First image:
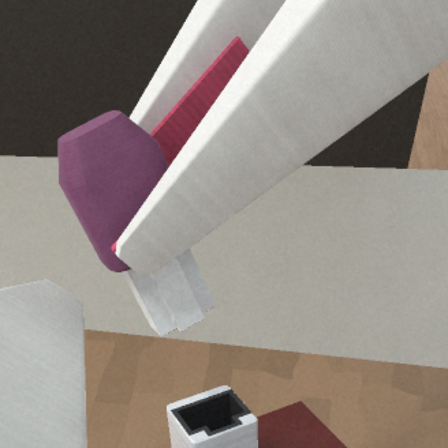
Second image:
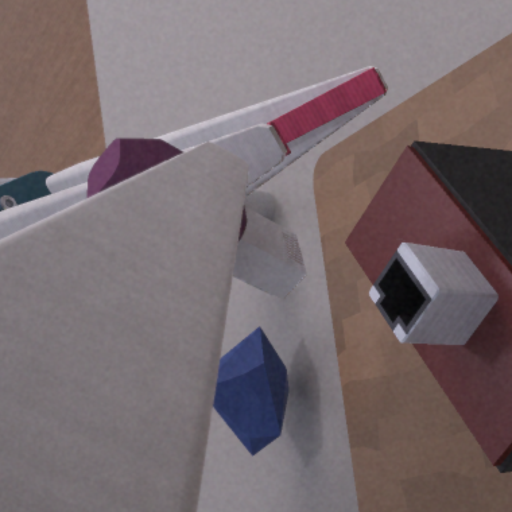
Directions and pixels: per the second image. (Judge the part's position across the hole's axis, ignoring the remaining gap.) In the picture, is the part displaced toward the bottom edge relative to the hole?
No
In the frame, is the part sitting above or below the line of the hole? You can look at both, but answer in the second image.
Above
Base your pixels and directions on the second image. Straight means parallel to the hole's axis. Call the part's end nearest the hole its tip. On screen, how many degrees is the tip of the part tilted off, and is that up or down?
18.6°, down
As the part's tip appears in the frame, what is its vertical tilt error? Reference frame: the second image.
Tip tilted down
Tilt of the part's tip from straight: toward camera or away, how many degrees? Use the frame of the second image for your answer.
Toward, 5.2°
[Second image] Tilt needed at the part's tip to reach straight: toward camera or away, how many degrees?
Away, 5.2°
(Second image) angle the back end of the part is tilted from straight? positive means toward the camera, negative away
-5.2°
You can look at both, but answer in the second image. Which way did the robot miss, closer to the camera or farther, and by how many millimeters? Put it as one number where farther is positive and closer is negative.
+3 mm
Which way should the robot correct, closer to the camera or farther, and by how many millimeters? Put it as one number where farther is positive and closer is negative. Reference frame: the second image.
-3 mm
